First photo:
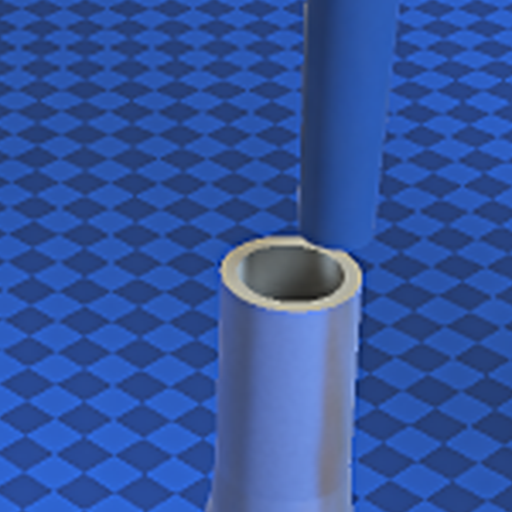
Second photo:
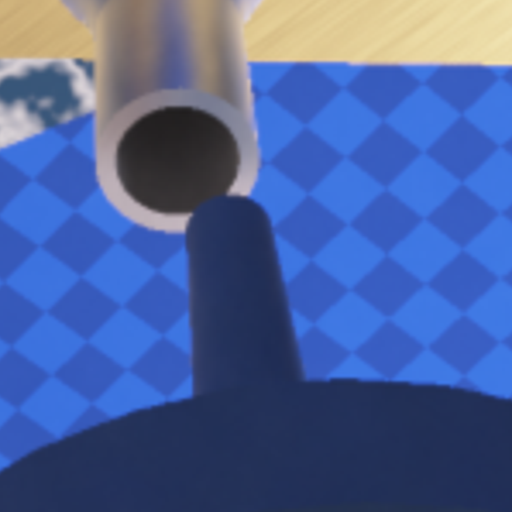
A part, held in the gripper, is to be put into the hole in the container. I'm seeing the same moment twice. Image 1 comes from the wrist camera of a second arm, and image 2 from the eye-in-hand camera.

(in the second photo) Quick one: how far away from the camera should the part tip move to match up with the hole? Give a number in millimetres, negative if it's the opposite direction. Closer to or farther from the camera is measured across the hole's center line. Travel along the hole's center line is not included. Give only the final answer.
-3
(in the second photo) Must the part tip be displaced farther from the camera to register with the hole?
no
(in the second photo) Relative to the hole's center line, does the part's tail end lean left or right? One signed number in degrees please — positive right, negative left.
+1
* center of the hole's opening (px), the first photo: (290, 273)
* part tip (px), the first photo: (336, 231)
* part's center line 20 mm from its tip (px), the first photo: (349, 33)
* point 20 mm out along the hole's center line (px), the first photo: (299, 83)
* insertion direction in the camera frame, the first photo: [0.05, 0.90, 0.44]
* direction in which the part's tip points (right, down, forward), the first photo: [0.03, 0.90, 0.43]
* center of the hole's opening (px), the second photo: (177, 161)
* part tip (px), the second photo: (229, 232)
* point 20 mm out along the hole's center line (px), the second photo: (187, 298)
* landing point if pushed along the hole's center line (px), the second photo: (224, 190)
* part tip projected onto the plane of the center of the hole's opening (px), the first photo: (332, 291)
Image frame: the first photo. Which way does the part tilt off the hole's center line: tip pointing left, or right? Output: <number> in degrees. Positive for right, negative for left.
-1
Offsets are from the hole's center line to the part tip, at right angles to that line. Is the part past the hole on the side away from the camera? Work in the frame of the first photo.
No
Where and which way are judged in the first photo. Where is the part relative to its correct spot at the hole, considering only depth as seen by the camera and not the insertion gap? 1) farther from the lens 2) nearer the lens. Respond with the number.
2
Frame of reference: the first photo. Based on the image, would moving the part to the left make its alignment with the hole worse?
No
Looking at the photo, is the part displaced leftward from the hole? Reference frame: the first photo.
No
